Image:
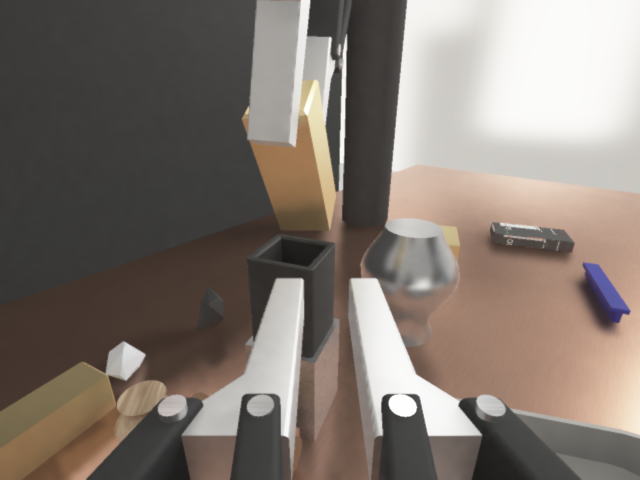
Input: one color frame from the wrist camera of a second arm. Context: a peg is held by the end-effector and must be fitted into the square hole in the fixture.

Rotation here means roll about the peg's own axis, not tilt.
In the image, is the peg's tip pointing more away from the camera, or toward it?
Away
